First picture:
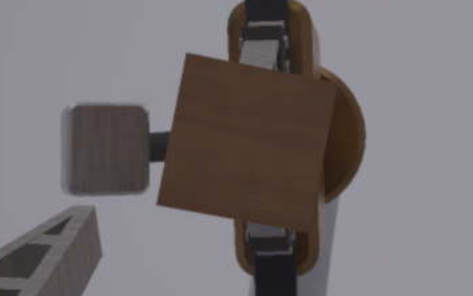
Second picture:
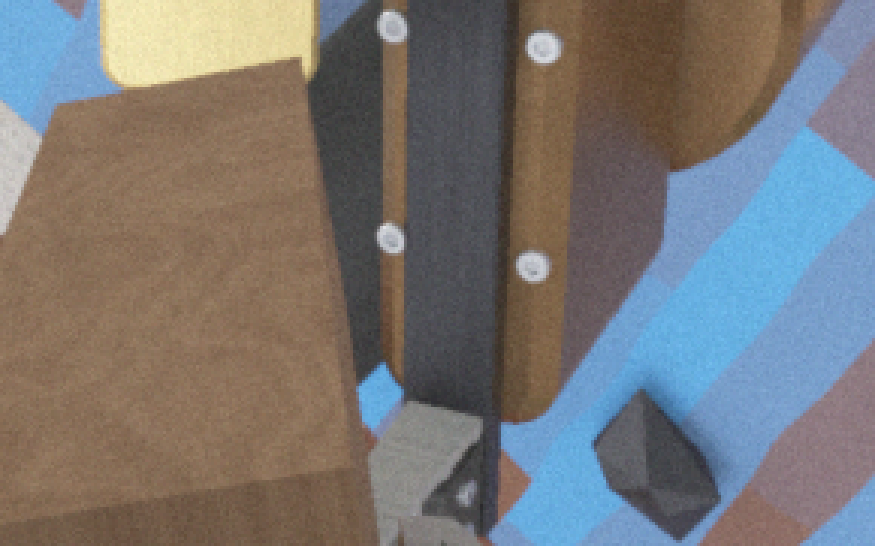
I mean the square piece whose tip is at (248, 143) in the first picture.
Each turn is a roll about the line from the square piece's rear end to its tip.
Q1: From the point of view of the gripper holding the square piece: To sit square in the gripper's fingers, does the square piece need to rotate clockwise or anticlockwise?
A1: clockwise

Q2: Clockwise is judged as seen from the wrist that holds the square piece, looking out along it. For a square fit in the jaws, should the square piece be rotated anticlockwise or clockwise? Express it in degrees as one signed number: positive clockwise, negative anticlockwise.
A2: 13

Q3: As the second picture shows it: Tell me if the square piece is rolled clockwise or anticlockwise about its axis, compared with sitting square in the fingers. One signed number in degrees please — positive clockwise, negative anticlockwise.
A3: -13

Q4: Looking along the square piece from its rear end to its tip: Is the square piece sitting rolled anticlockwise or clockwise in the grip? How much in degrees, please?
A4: anticlockwise, 13 degrees
